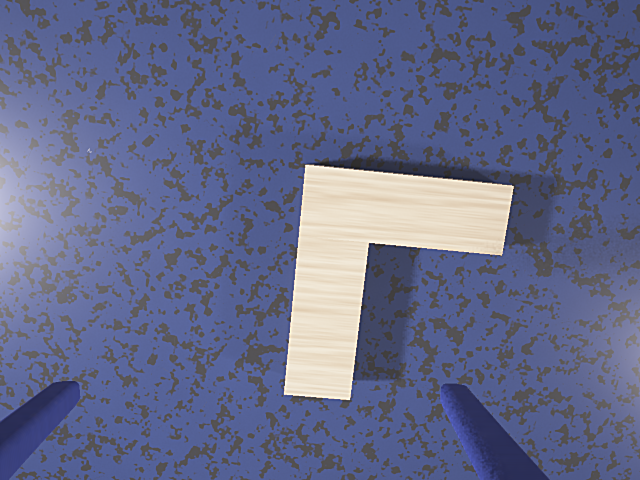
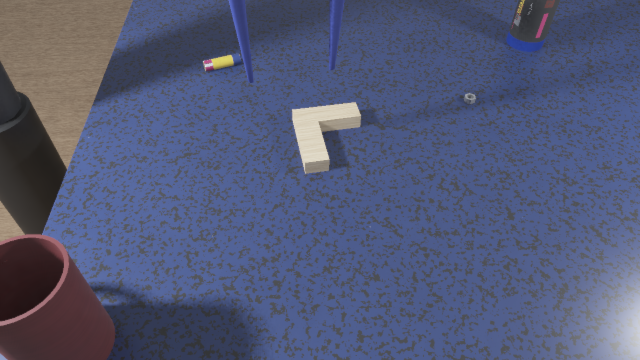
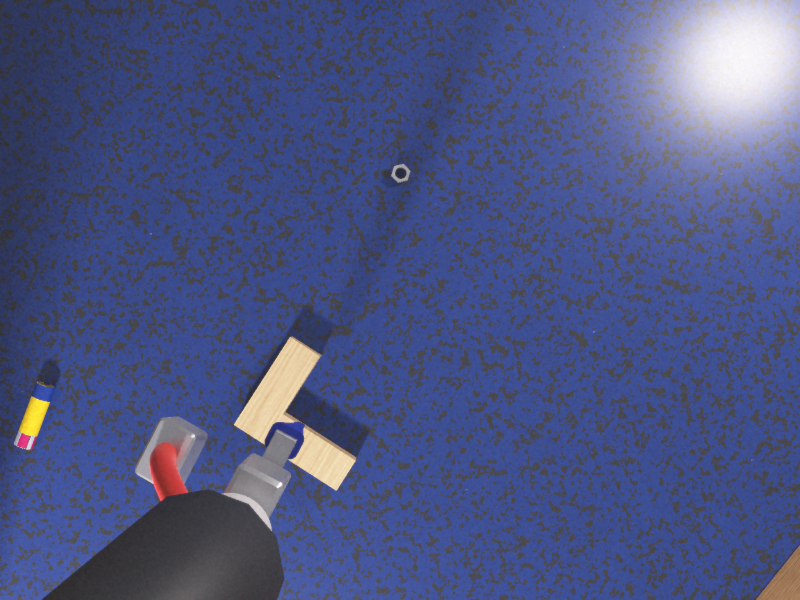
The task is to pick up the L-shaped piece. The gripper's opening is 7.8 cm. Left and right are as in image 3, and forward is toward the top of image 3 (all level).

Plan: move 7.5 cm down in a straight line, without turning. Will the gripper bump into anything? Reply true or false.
false
